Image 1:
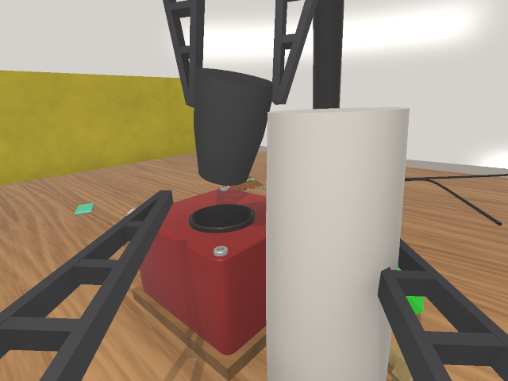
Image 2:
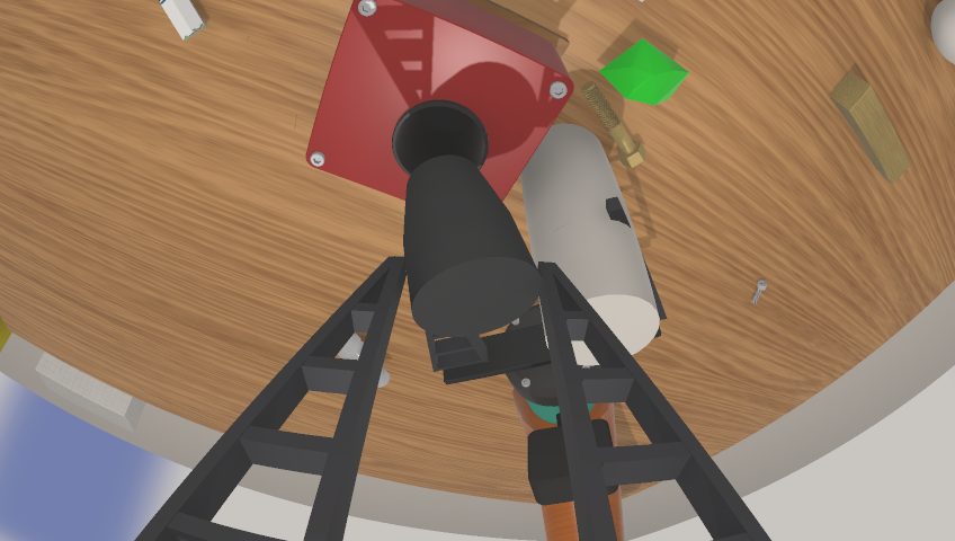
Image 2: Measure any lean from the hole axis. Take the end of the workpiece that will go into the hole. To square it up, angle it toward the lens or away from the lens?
Away from the lens

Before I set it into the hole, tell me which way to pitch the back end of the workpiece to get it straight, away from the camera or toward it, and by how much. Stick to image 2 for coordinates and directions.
Toward the camera by 4°

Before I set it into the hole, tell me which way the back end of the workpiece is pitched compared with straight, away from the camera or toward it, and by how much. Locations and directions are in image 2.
Away from the camera by 4°

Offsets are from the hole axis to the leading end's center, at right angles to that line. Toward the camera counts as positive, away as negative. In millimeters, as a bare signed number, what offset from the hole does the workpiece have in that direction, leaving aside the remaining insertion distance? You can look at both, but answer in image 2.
-1.2

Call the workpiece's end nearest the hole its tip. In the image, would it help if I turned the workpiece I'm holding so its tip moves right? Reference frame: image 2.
Yes

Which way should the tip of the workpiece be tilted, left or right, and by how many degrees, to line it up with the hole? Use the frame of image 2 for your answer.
Right, 16 degrees

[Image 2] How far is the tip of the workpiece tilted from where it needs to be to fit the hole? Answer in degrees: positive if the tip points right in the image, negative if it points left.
-16°

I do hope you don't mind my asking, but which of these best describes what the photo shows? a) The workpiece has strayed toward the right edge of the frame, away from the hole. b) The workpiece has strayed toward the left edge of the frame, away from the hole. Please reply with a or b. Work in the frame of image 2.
a
